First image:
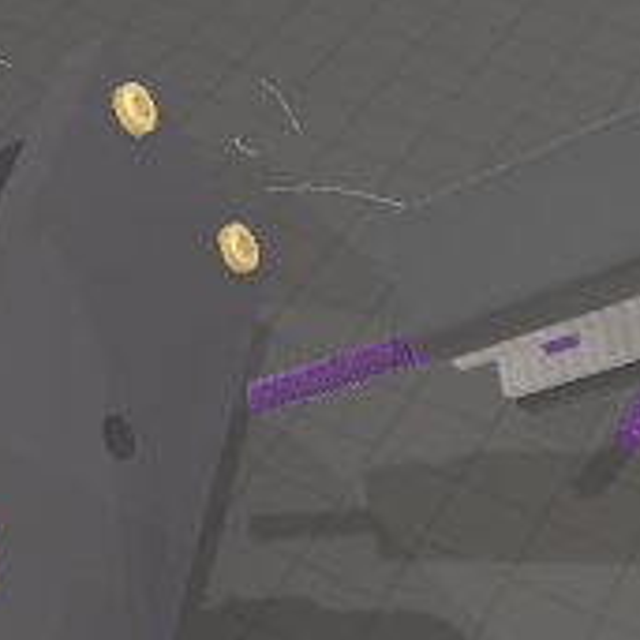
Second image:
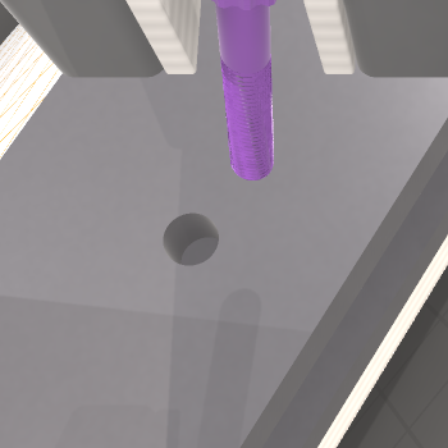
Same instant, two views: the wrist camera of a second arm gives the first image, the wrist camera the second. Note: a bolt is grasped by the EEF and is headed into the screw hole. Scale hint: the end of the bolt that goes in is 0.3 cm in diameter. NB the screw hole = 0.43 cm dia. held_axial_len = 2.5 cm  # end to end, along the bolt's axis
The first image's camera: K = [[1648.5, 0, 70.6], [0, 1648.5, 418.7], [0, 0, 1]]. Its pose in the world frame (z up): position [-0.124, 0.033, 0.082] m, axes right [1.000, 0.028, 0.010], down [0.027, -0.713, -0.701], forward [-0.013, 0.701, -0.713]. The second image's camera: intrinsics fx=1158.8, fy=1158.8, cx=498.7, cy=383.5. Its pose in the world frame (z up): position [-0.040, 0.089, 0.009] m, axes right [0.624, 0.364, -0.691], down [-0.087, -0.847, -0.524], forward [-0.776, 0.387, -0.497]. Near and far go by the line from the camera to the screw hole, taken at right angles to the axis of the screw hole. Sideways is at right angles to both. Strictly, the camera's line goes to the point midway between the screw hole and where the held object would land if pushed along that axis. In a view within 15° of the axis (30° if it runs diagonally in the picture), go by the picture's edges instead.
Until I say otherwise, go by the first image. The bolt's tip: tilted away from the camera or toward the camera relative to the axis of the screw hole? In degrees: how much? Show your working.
If it were straight, the bolt would be seen about 62° from end-on
It's seen about 72° from end-on
Its rear end leans 72 - 62 = 10° away from the camera, so its tip points toward the camera
So: toward, 10 degrees

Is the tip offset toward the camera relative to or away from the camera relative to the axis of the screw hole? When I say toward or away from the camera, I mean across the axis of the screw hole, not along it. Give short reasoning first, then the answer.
The first image: tip at (253, 399), screw hole at (119, 437)
The second image: tip at (252, 162), screw hole at (190, 239)
Let g be the gap along the axis, d the offset away from the first image's camera, and s the offset downward in the first image
s ≈ 0.6 mm
In the first image it looks 11.2 mm out along the axis: 0.84 g + 0.55 d = 11.2
In the second image it looks 6.5 mm across the axis (right is positive): 0.98 d - 0.21 s = 6.5
Solving: g = 8.9 mm, d = 6.8 mm
So: away

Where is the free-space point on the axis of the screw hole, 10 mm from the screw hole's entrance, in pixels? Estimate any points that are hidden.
(222, 401)

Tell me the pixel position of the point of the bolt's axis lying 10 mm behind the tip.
(370, 362)

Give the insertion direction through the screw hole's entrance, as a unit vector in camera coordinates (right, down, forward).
[-0.78, 0.28, 0.57]

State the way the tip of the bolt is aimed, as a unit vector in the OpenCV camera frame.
[-0.87, 0.29, 0.41]

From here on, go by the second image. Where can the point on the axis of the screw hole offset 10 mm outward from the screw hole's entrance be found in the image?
(152, 186)

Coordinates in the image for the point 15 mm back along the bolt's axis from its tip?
(244, 39)

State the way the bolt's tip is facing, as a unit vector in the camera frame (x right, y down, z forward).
[-0.17, 0.29, 0.94]

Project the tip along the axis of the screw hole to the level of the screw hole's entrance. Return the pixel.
(276, 211)

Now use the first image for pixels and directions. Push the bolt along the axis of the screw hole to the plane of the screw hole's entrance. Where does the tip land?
(163, 430)
